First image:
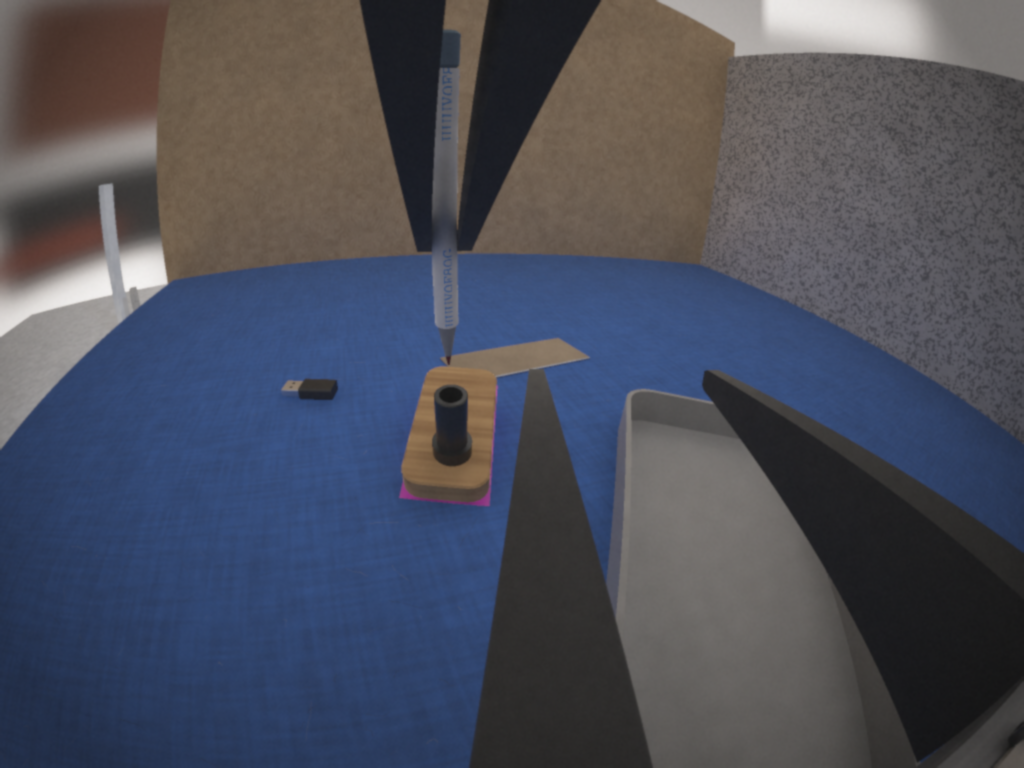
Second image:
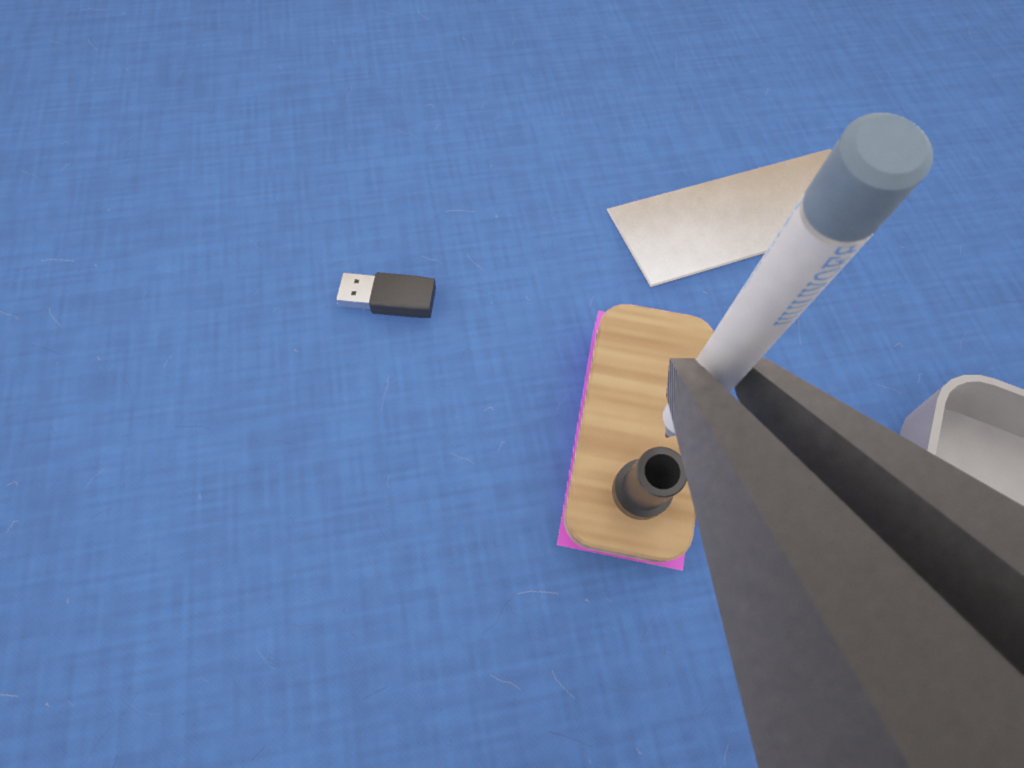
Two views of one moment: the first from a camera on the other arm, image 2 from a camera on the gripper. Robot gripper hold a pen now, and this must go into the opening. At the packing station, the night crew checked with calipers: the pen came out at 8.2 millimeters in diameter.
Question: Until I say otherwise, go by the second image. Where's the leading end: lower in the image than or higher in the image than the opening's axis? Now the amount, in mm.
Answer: 7.1 mm higher

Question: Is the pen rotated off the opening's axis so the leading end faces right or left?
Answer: Right
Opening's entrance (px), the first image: x=450, y=394
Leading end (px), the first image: x=448, y=364
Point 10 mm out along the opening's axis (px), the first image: x=450, y=374
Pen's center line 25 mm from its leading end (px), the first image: x=446, y=306
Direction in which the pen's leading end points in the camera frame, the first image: [-0.05, 0.76, 0.64]
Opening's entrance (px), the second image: x=662, y=471
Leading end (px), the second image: x=666, y=436
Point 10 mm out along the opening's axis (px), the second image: x=670, y=464
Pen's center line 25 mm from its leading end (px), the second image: x=687, y=409
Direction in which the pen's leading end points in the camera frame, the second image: [0.04, 0.30, 0.95]
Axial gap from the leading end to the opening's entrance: 9.0 mm
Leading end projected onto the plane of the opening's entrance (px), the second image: x=659, y=444
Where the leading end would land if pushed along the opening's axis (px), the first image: x=449, y=382
